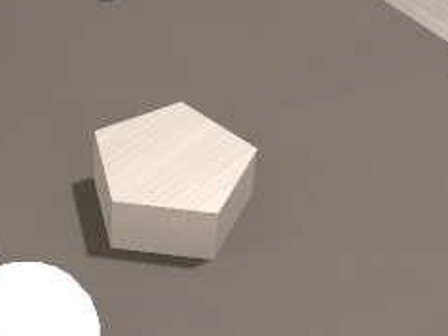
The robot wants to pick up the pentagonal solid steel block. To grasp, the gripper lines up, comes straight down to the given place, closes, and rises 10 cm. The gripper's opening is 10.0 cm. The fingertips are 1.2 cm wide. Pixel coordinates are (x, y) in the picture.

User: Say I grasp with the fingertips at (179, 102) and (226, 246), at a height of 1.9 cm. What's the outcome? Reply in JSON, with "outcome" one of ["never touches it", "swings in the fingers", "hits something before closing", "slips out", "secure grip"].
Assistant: {"outcome": "secure grip"}
